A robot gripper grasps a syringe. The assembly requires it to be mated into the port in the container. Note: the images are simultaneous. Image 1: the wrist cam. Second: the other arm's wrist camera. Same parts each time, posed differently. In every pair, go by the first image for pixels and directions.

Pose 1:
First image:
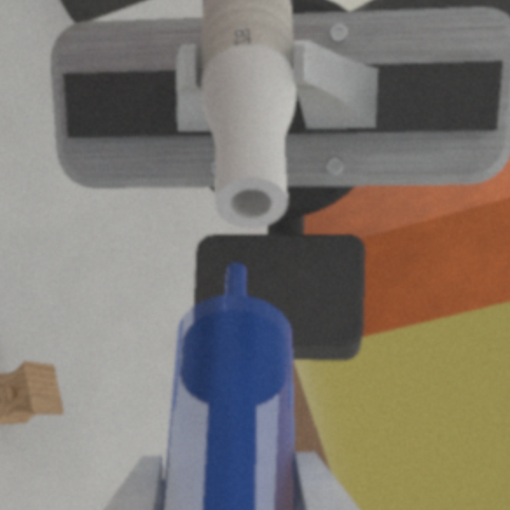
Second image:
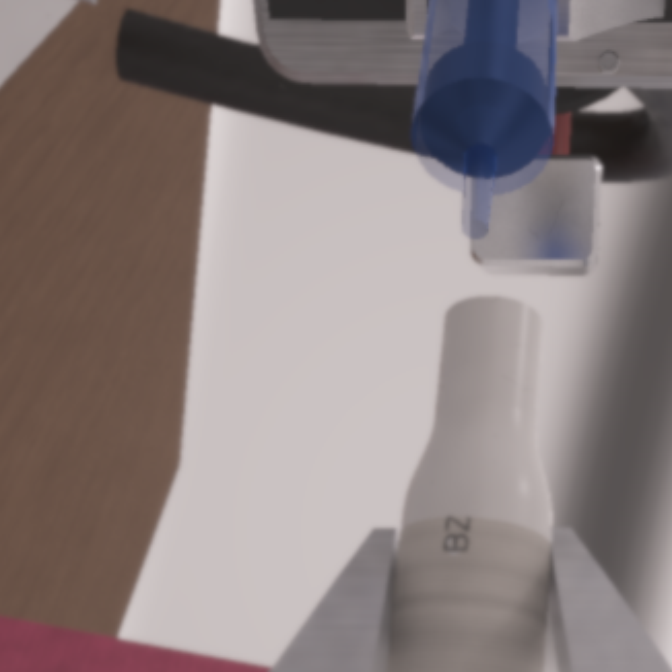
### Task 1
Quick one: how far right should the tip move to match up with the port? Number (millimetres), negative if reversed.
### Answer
+2.7
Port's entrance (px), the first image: [251, 203]
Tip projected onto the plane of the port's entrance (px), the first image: [236, 228]
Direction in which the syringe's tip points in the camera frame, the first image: [0.03, -0.80, 0.59]
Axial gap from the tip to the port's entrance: 9.2 mm

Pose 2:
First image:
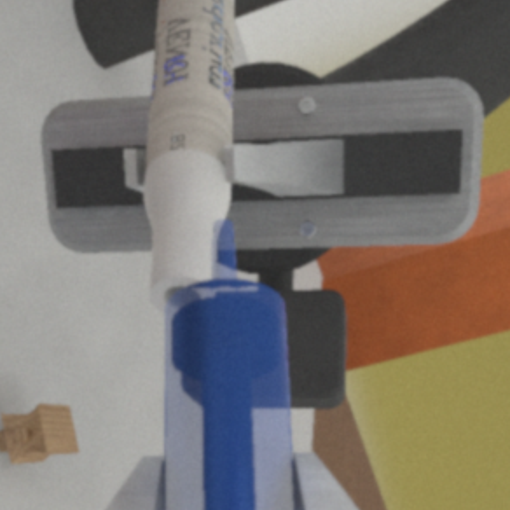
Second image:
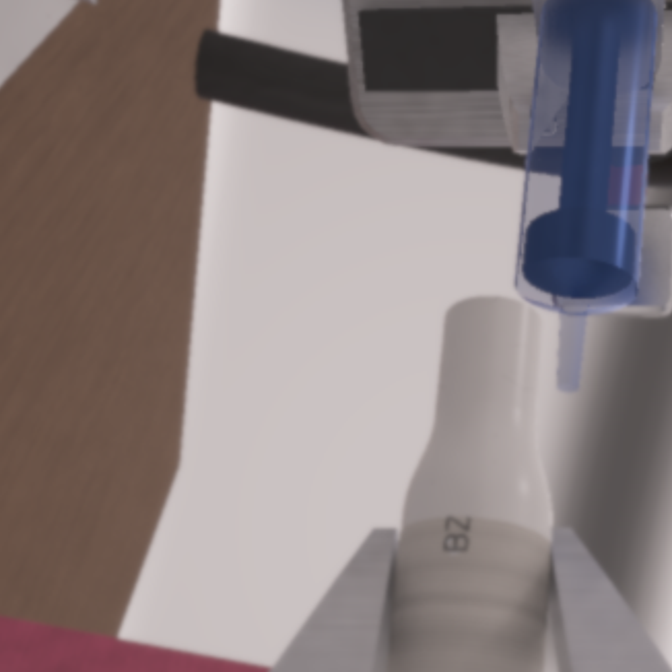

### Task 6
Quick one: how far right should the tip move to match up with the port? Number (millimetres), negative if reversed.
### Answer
-6.6
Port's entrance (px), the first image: [182, 297]
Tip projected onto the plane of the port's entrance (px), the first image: [223, 214]
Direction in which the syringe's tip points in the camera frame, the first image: [-0.02, -0.93, 0.37]
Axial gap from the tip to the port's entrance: 2.3 mm

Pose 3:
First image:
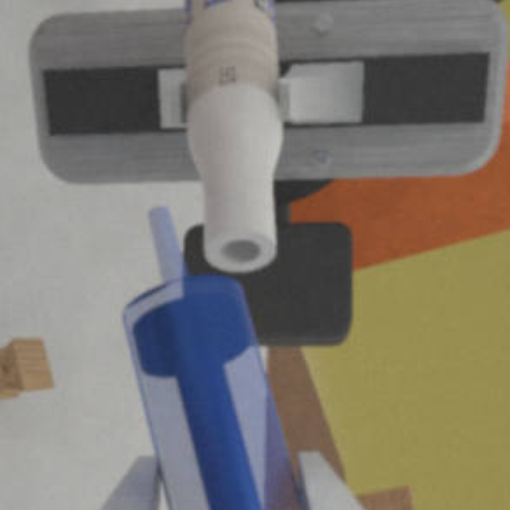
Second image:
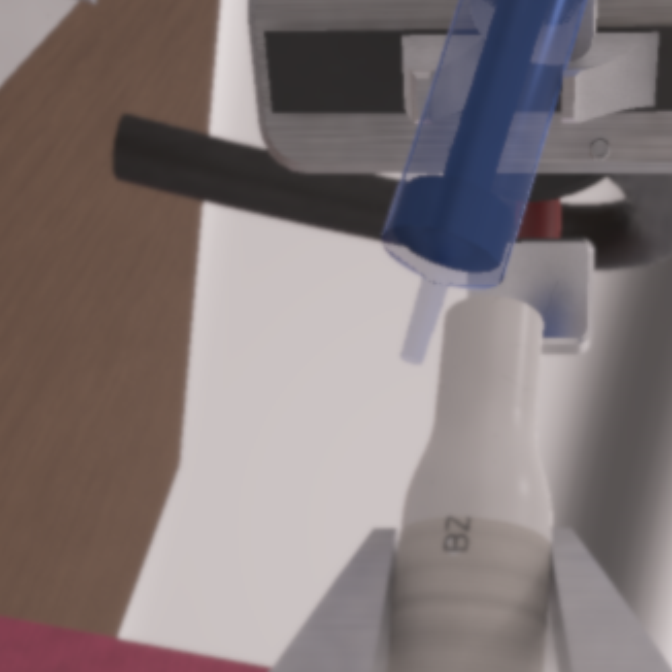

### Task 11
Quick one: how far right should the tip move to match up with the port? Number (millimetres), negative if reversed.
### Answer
+13.2
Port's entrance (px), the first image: [240, 251]
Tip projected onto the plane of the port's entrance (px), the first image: [158, 197]
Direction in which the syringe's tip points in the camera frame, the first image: [-0.25, -0.94, 0.22]
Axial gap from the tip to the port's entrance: 2.7 mm
